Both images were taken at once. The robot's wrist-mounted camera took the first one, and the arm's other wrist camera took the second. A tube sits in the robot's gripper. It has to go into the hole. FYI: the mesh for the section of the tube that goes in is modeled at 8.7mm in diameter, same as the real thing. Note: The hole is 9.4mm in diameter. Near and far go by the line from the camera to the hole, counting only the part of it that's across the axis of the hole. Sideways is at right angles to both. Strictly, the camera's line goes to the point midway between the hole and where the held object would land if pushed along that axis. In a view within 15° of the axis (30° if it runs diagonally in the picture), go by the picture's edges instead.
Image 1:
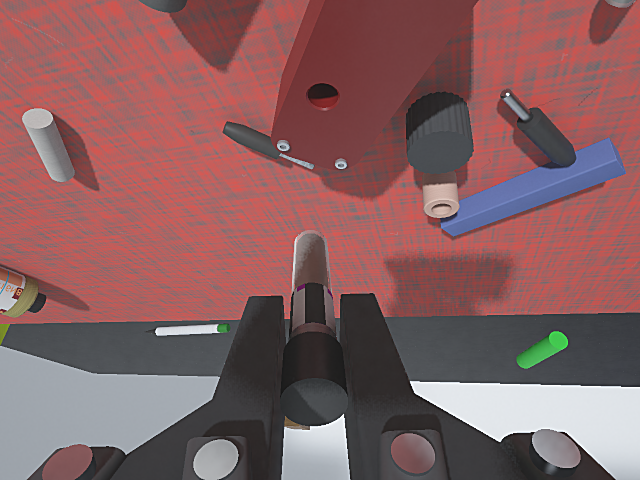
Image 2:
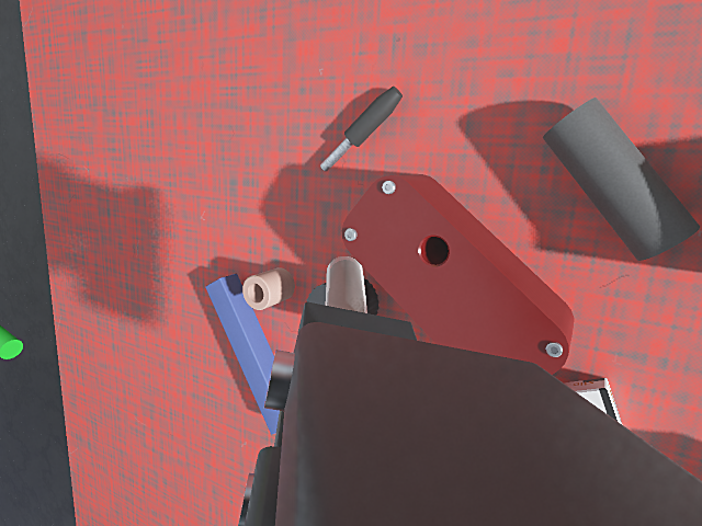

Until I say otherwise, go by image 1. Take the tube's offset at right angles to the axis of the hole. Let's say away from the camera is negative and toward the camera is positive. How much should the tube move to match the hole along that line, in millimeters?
+7 mm

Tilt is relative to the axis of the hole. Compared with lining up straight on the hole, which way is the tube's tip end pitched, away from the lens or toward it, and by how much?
Away from the lens, 34°

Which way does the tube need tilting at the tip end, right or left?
Right

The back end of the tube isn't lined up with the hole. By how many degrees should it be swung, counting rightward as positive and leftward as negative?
-3°
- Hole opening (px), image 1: (322, 97)
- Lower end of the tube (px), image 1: (310, 243)
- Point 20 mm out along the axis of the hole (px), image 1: (317, 147)
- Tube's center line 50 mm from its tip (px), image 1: (313, 393)
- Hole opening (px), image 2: (433, 251)
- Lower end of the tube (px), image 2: (344, 270)
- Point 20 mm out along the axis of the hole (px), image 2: (411, 262)
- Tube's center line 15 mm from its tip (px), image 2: (345, 304)
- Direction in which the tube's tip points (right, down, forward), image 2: [-0.03, -0.46, 0.89]
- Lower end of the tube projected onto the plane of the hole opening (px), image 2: (414, 243)
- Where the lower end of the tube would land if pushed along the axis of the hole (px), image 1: (323, 115)

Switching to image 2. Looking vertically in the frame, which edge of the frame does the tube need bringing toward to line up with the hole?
The bottom edge

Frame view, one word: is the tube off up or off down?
up
